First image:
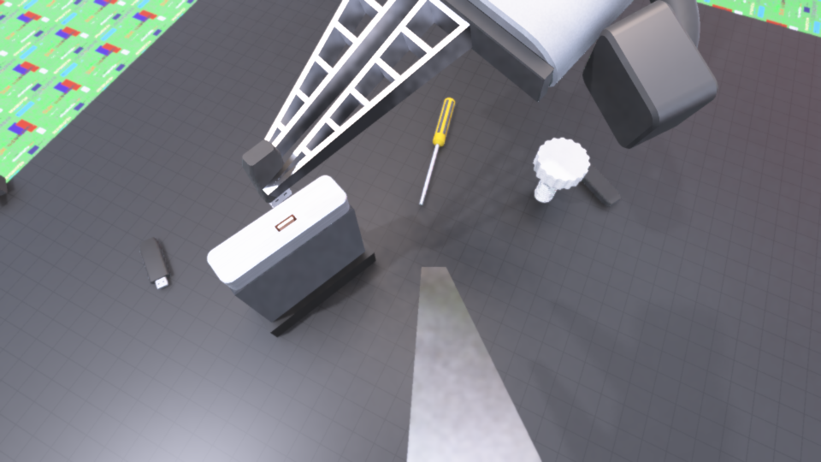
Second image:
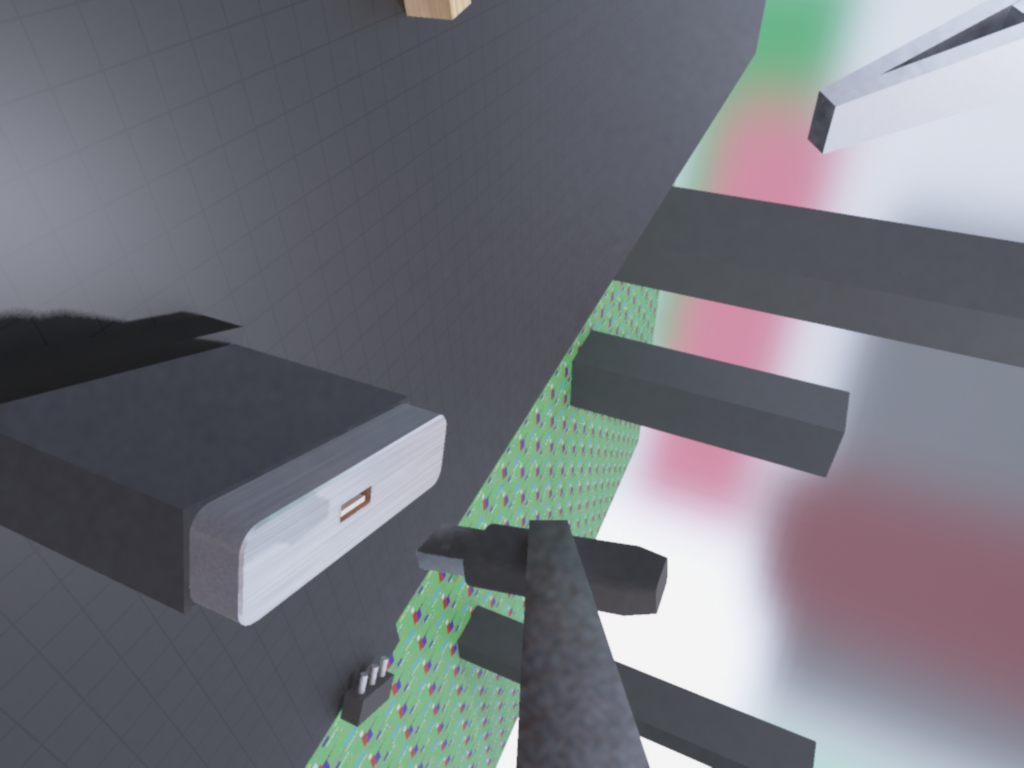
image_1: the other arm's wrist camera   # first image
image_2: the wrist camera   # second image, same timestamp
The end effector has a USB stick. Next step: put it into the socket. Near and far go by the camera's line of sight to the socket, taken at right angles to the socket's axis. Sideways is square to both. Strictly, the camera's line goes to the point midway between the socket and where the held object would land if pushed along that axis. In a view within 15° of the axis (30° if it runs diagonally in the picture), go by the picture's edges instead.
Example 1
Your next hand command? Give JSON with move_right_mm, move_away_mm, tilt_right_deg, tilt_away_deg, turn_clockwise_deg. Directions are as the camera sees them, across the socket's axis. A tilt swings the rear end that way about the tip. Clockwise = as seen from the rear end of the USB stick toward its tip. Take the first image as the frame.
{"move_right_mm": -4.1, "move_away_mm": -0.9, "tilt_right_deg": -1, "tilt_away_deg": 12, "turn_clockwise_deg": 5}
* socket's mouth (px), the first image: (285, 222)
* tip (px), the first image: (280, 198)
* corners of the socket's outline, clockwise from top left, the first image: (274, 226), (292, 213), (297, 219), (278, 232)
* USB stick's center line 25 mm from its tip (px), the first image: (270, 178)
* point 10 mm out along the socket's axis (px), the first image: (280, 214)
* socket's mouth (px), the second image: (356, 503)
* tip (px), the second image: (430, 544)
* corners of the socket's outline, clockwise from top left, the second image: (340, 505), (371, 484), (370, 502), (339, 523)
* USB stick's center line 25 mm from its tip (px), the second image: (534, 562)
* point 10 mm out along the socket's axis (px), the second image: (391, 517)
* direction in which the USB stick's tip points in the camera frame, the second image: [-0.92, -0.06, 0.39]
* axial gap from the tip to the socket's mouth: 23 mm
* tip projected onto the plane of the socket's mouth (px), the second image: (345, 512)
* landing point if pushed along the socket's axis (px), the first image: (291, 218)
